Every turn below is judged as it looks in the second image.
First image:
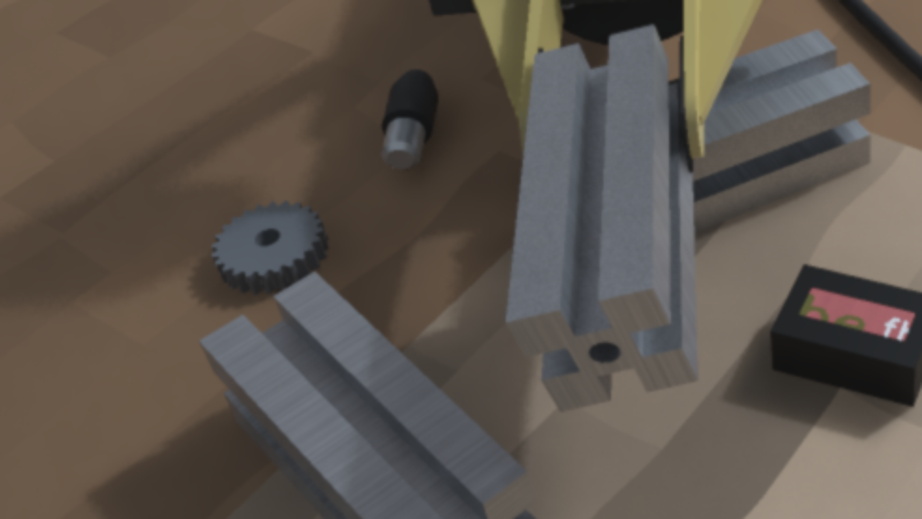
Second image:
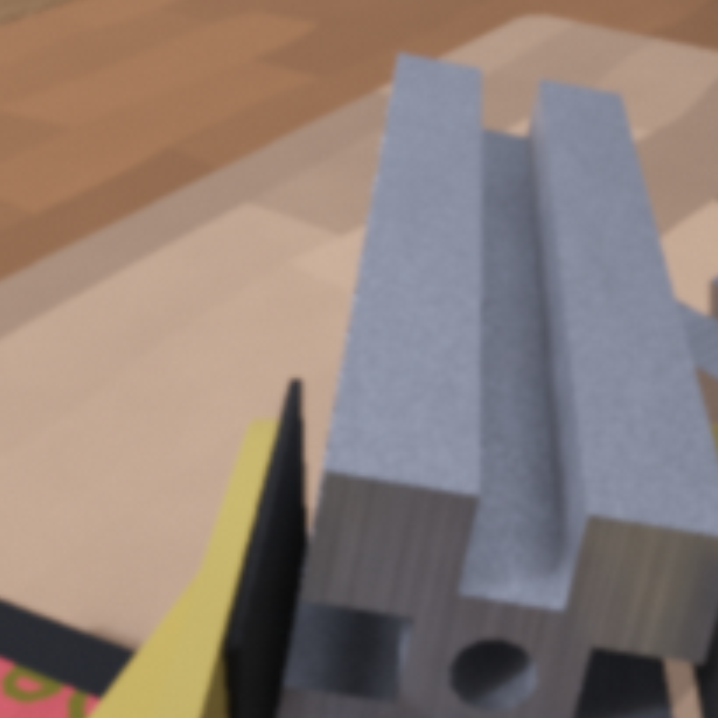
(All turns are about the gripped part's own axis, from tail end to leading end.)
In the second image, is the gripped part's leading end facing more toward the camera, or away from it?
away
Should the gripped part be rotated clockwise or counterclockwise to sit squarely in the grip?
counterclockwise
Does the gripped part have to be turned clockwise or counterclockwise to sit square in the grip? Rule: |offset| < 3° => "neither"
counterclockwise
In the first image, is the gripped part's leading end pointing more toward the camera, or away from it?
toward
